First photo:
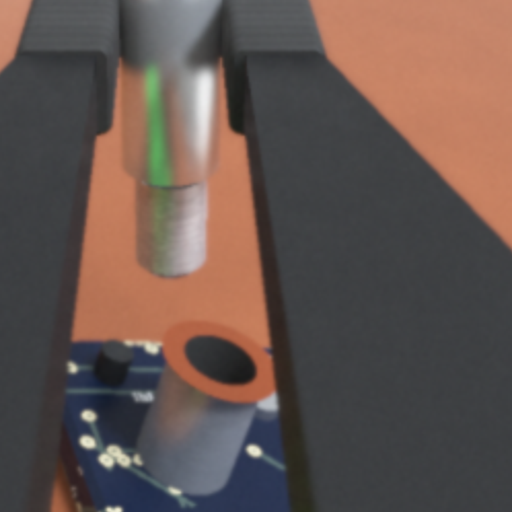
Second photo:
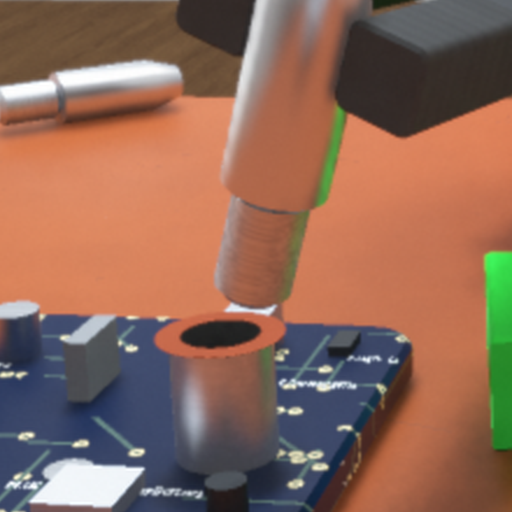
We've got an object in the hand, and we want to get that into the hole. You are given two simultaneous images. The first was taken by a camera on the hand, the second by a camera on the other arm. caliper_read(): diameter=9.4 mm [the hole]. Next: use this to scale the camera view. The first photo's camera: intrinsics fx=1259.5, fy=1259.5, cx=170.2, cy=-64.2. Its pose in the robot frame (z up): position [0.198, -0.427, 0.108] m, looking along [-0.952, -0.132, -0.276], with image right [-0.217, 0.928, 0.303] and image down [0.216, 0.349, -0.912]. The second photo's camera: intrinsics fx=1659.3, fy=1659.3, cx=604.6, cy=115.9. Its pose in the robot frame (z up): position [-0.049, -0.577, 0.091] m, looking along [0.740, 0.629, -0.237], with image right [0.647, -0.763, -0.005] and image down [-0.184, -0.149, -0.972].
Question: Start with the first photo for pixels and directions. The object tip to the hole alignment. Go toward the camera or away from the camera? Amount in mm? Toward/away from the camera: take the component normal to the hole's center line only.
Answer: toward, 2.8 mm
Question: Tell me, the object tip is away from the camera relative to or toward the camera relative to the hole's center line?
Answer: away
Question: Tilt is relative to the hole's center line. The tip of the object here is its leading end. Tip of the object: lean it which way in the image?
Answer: Left
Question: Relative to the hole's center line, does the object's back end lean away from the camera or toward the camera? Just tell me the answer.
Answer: toward
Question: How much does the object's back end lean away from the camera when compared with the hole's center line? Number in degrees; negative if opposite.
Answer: -4
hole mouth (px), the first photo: (220, 360)
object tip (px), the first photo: (170, 265)
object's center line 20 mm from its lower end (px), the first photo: (170, 116)
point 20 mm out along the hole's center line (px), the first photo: (274, 220)
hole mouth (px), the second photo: (220, 334)
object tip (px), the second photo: (250, 295)
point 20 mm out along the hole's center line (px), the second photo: (210, 169)
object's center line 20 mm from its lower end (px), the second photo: (286, 135)
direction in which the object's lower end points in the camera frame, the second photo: [-0.27, 0.89, 0.36]
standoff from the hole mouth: 7.8 mm
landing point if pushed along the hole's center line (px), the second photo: (254, 360)
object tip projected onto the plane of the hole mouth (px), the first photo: (151, 317)
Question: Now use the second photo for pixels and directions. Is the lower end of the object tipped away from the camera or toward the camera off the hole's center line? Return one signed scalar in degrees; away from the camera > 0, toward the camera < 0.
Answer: 12
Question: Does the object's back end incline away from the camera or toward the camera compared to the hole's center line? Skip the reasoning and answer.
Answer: toward
